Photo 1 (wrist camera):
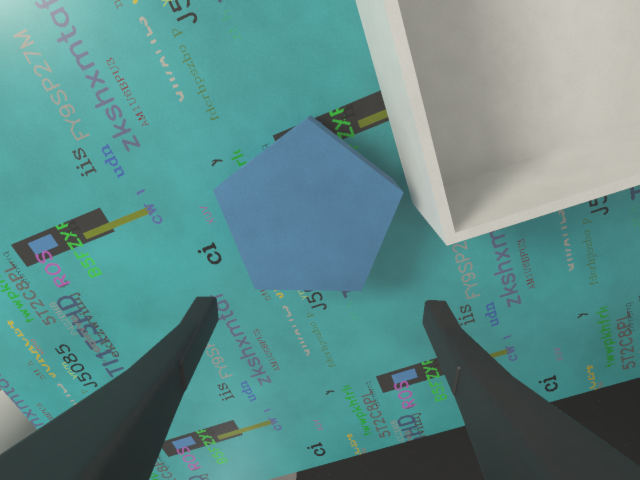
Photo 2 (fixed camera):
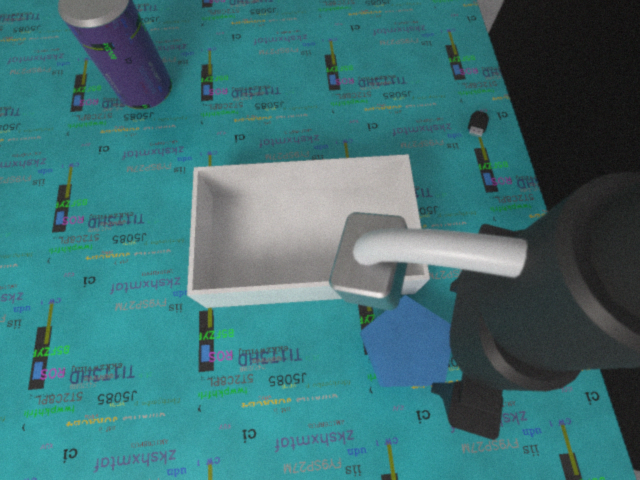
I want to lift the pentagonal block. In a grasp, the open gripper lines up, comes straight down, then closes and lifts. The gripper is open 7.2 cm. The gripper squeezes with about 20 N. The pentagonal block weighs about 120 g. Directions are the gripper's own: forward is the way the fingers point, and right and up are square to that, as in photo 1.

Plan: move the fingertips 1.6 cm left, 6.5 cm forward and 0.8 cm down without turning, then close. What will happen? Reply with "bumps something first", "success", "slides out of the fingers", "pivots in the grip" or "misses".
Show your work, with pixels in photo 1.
Open fingertips: (220, 254) and (359, 256)
Their height above the table: 0.9 cm
Way in: a finger hits the pentagonal block at (372, 263).
Answer: bumps something first

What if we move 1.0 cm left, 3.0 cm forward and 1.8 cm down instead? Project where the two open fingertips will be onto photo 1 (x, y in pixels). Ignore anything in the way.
(216, 308) and (378, 311)

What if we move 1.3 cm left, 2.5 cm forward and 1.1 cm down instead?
(204, 299) and (375, 302)

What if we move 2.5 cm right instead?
(288, 309) and (494, 313)
